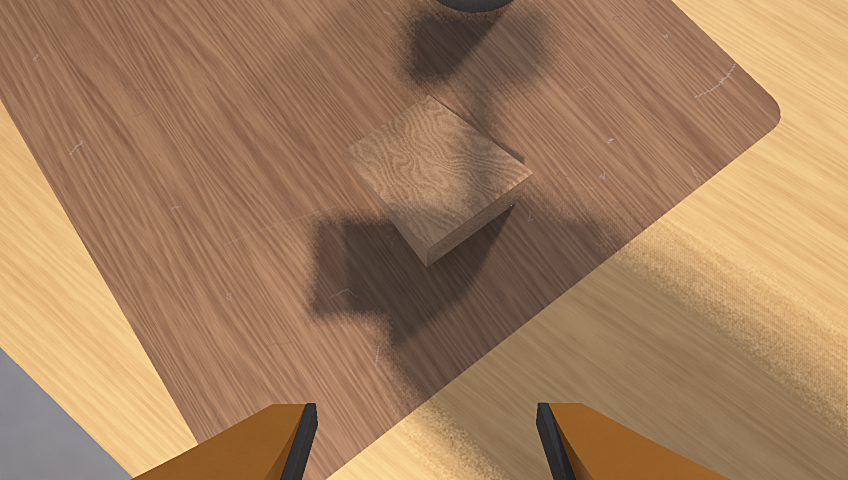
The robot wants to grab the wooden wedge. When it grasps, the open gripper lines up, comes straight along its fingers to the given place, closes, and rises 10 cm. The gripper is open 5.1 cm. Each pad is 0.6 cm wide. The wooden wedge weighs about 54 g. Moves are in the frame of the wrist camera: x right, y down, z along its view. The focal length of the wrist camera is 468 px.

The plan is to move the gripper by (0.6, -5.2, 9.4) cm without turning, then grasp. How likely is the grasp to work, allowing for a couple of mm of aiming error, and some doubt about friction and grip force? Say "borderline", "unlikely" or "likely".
unlikely
